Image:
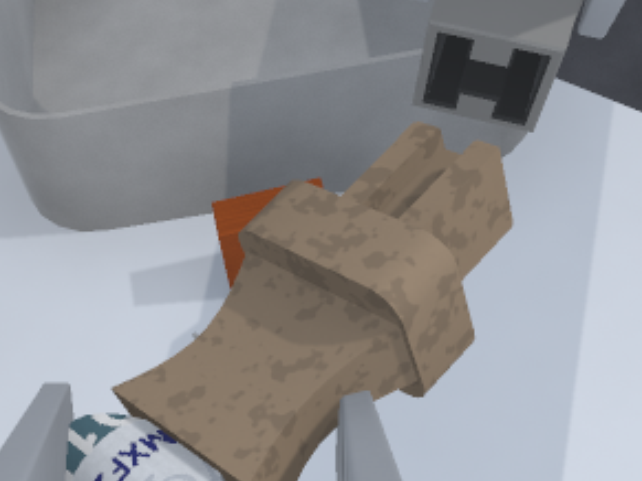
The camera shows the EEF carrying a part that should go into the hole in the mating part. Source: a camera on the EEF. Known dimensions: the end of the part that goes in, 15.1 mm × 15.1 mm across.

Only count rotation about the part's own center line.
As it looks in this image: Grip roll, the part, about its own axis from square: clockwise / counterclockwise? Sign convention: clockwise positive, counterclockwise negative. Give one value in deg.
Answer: -24
